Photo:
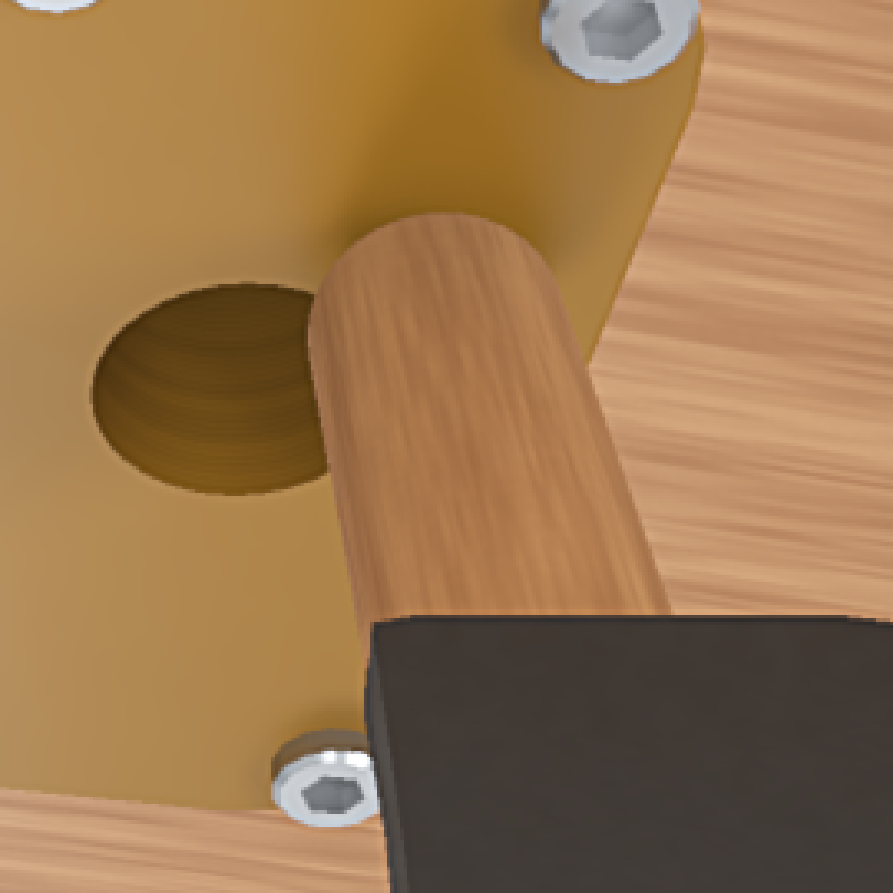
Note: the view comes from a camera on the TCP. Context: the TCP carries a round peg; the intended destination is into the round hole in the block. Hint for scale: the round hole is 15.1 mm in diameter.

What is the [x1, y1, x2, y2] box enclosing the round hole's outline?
[91, 283, 391, 495]
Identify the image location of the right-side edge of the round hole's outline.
(391, 379)
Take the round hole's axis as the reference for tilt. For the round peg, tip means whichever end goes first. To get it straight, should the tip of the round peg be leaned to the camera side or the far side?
Lean it 19° to the camera side.
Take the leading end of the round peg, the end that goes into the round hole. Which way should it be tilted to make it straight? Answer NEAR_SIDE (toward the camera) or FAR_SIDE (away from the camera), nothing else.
NEAR_SIDE
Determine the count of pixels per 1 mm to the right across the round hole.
20.0
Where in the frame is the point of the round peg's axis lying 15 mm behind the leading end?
(470, 465)
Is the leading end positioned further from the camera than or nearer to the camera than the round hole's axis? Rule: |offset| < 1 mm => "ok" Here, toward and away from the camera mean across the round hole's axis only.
Nearer
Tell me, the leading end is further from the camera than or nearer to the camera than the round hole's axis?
Nearer
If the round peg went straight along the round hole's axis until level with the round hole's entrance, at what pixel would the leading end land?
(430, 296)
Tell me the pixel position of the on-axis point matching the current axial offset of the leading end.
(242, 417)
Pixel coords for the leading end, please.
(433, 320)
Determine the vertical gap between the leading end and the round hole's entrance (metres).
0.0017
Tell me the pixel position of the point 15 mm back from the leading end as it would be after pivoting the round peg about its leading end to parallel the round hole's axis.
(460, 552)
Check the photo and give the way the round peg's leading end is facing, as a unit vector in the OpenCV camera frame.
[0.00, -0.49, 0.87]
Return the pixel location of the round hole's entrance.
(241, 393)
